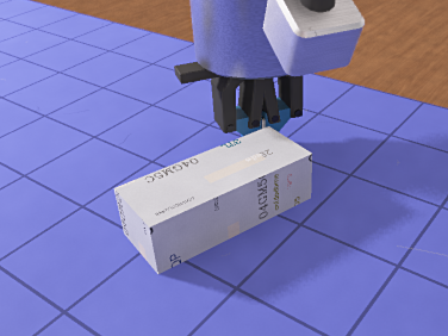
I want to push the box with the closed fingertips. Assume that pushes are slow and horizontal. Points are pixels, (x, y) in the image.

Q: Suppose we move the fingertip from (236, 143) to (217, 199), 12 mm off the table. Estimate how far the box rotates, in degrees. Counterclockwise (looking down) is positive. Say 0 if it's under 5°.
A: -15
